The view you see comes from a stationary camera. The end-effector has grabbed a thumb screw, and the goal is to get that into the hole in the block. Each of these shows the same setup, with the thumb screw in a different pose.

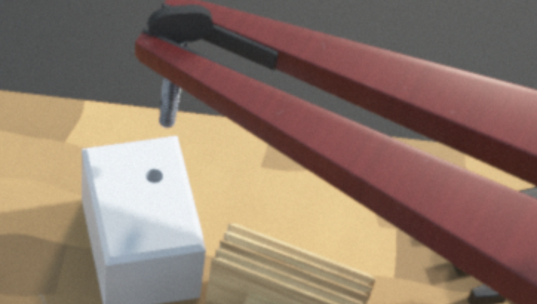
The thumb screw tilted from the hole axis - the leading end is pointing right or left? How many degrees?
Left, 2 deg

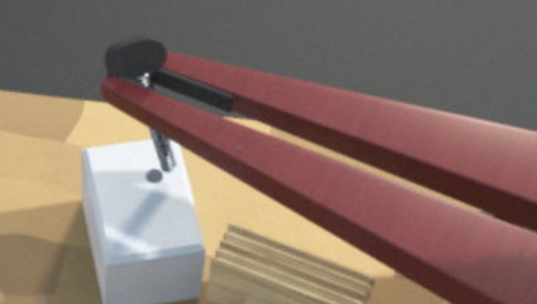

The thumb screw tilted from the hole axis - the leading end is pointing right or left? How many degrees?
Right, 16 deg

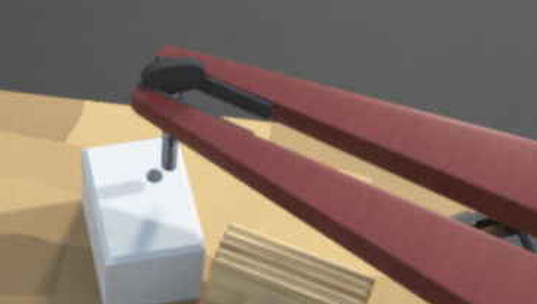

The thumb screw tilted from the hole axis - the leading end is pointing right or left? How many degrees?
Right, 1 deg

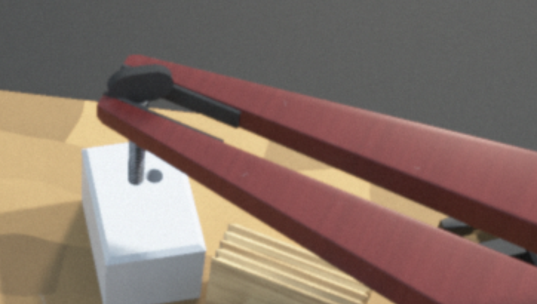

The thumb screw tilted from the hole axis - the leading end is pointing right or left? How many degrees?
0 deg

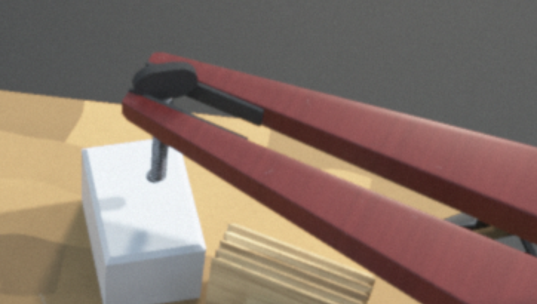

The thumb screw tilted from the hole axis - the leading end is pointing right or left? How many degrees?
0 deg

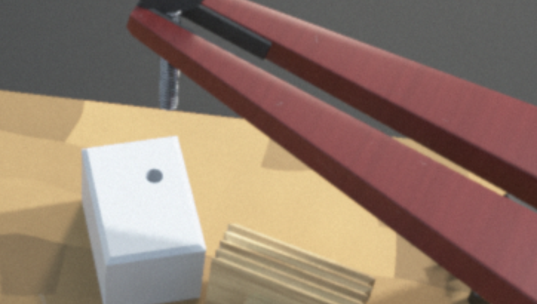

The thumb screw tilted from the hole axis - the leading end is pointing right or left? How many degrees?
Right, 1 deg

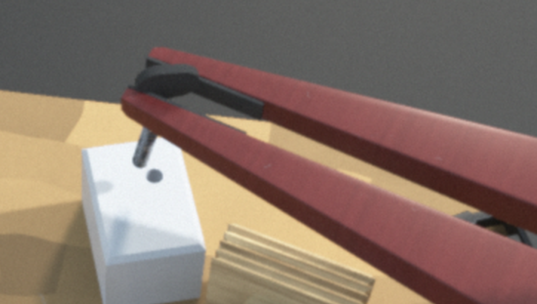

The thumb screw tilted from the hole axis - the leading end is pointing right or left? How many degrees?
Left, 8 deg

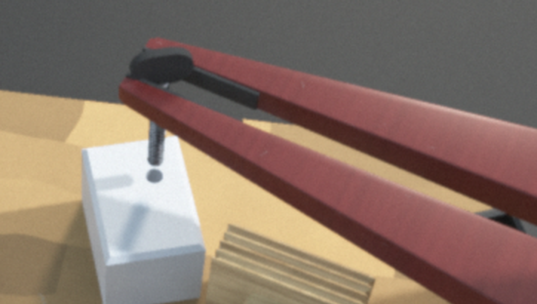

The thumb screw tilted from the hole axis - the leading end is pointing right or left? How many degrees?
0 deg
